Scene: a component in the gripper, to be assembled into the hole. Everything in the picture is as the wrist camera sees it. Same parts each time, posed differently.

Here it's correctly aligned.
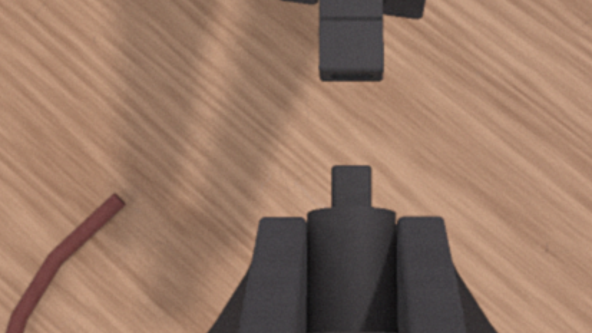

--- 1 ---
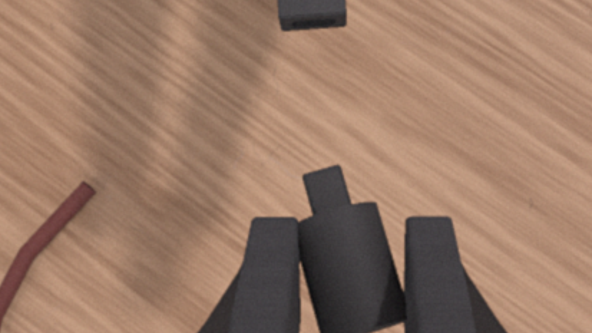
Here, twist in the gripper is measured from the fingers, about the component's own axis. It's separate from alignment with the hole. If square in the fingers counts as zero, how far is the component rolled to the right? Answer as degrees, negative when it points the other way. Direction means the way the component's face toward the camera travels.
0.0
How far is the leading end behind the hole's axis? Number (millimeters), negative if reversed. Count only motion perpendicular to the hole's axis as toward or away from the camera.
9.4

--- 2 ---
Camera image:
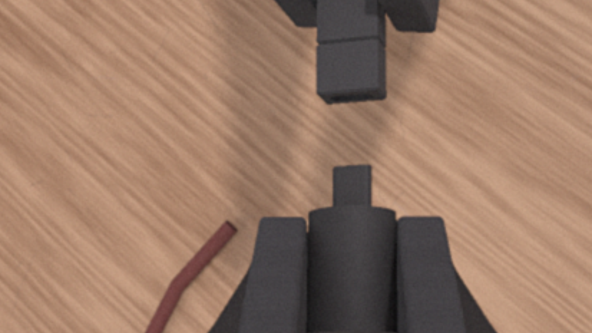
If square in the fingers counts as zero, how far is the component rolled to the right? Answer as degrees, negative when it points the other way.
-15.2
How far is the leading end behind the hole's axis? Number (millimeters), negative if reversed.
0.0

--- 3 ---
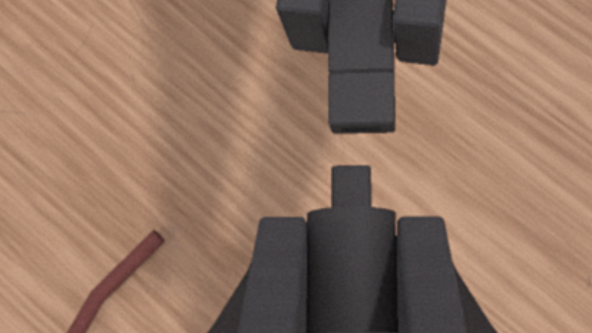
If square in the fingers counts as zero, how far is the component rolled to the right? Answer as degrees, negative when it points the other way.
-2.7
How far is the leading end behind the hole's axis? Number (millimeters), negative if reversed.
0.0

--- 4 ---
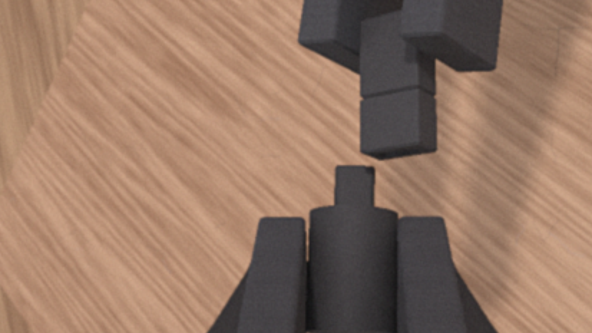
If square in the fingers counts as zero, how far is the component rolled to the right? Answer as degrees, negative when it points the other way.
0.1
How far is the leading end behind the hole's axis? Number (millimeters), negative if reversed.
8.2

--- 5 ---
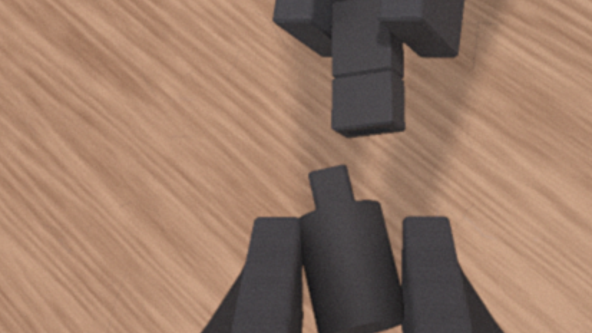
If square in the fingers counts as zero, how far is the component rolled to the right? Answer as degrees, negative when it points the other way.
-0.5
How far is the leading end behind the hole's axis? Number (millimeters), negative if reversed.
2.8

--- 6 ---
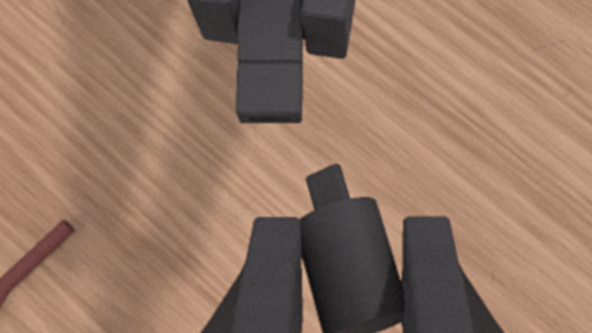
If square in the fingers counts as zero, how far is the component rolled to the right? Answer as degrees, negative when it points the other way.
-27.3
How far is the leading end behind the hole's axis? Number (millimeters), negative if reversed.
-1.0

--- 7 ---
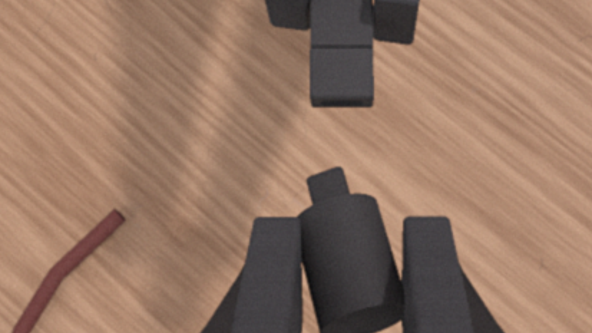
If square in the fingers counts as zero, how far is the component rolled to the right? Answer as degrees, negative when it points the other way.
-14.5
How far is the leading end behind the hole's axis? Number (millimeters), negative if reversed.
0.6
